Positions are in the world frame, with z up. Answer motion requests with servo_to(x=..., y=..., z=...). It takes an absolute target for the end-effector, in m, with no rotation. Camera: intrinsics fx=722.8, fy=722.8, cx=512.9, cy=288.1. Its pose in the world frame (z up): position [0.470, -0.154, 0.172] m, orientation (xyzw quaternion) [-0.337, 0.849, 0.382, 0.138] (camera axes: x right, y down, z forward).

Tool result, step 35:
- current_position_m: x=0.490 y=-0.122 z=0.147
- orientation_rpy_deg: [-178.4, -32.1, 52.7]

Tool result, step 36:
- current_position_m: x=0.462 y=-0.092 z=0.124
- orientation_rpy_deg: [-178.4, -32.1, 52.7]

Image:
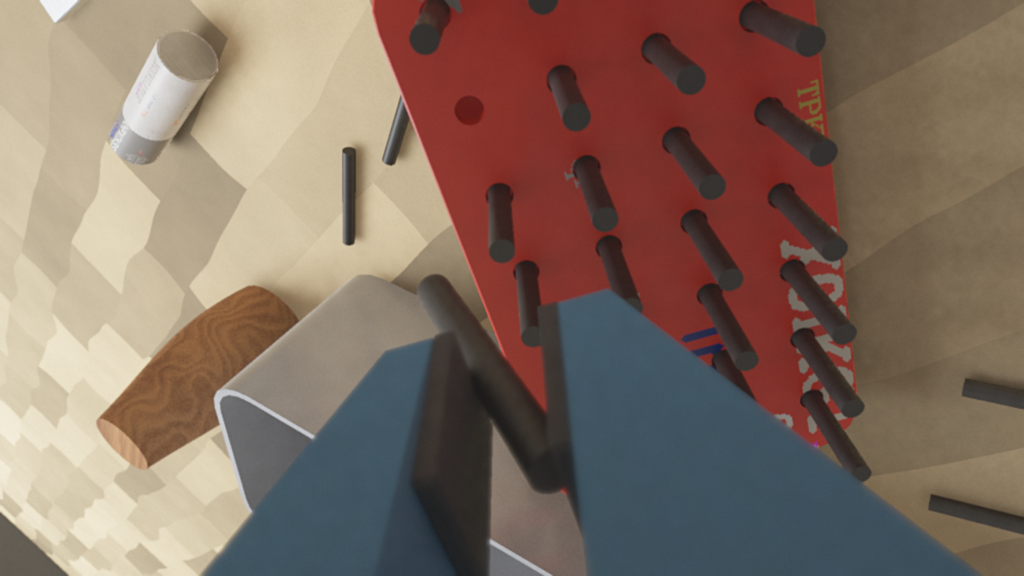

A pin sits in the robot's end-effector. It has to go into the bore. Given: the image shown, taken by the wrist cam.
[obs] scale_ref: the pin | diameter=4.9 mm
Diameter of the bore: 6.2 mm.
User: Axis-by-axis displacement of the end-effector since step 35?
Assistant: x=-0.028 y=0.030 z=-0.023

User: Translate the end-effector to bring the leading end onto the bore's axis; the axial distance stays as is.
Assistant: servo_to(x=0.465, y=-0.101, z=0.120)
